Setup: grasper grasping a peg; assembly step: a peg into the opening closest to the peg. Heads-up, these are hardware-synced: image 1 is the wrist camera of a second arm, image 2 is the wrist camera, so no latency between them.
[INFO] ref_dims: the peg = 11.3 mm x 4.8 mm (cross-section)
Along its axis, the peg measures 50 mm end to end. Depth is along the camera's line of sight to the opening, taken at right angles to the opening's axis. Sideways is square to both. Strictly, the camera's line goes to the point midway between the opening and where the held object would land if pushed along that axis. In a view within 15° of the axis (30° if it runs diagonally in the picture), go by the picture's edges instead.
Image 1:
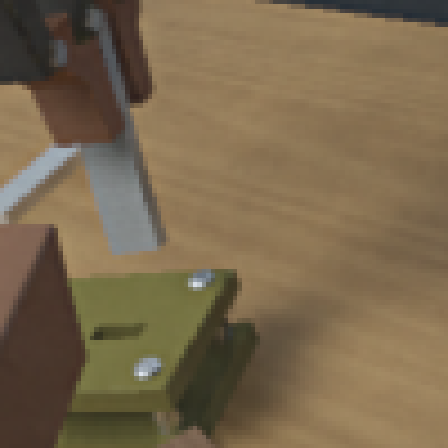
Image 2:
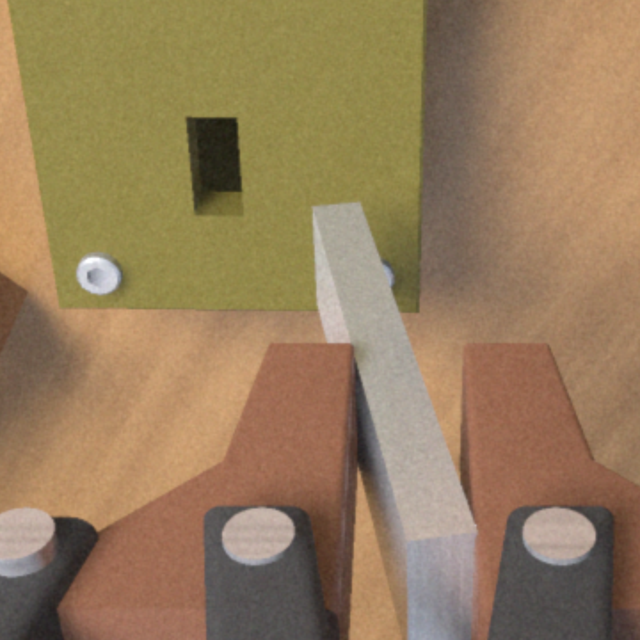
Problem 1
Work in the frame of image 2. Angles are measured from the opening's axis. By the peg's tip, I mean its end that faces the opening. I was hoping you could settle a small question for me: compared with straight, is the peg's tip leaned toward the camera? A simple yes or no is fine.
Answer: No

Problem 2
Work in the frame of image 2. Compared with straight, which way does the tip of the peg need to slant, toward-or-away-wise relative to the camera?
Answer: Toward the camera

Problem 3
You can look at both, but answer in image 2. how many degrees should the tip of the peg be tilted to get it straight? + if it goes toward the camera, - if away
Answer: +5°

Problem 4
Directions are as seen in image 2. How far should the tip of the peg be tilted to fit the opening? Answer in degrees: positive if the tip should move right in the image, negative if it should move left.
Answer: +10°

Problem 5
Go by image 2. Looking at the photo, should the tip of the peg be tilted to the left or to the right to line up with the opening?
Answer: To the right.

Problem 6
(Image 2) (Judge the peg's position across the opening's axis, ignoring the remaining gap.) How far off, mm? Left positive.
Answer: -14.0 mm

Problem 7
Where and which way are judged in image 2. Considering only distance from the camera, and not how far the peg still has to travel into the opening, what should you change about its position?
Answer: Move it closer to the camera
